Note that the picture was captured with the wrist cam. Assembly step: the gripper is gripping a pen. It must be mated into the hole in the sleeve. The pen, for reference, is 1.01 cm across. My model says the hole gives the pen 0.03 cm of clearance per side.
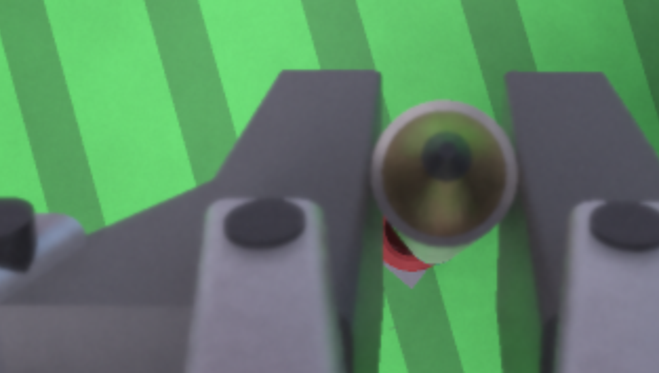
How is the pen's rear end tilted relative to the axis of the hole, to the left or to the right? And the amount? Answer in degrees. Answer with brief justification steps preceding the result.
Leading end at x=434, y=236
50 mm back along its center line: x=436, y=223
If it were straight, that would be at x=459, y=255
The difference has a component of 22.3 px to the left
At about 7.15 px/mm, that's 22.3 / 7.15 = 3.1 mm
Its rear end leans asin(3.1 / 50) = 4° that way, so its leading end points to the right
Answer: Left, 4 degrees

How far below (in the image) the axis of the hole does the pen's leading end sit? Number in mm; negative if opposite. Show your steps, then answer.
Leading end at x=434, y=236, hole at x=412, y=227
Gap along the axis ≈ 5.0 mm
Pushed straight in, it lands at x=433, y=235
Its miss has a component of 7.3 px toward the bottom of the picture
Scale that way ≈ 5.37 px/mm
Offset = 7.3 / 5.37 = 1.4 mm
Answer: 1.4

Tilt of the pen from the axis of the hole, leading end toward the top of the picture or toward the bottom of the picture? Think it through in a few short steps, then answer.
Leading end at x=434, y=236
50 mm back along its center line: x=436, y=223
If it were straight, that would be at x=459, y=255
The difference has a component of 31.8 px toward the top of the picture
At about 7.38 px/mm, that's 31.8 / 7.38 = 4.3 mm
Its rear end leans asin(4.3 / 50) = 5° that way, so its leading end points toward the bottom of the picture
Answer: Down

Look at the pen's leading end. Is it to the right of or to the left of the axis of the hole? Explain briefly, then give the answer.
Leading end at x=434, y=236, hole at x=412, y=227
Gap along the axis ≈ 5.0 mm
Pushed straight in, it lands at x=433, y=235
Its miss has a component of 20.6 px to the right
Scale that way ≈ 5.22 px/mm
Offset = 20.6 / 5.22 = 3.9 mm
Answer: Right
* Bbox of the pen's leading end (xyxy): [413, 214, 456, 258]
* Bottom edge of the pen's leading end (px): x=434, y=259
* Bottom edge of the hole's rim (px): x=412, y=256
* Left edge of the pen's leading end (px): x=413, y=236
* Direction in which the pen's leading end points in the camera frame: [-0.01, 0.27, 0.96]
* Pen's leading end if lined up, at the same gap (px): x=413, y=229
